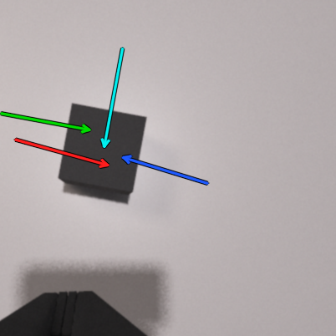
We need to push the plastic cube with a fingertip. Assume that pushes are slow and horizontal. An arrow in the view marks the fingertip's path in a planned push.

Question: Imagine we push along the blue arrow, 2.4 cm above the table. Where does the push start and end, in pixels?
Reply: From [207, 183] to [123, 157]

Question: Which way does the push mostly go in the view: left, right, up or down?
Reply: left

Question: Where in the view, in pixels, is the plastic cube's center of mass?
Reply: [102, 152]

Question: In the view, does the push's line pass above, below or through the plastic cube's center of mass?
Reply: Through it

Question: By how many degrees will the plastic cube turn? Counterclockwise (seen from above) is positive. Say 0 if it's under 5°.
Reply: 0
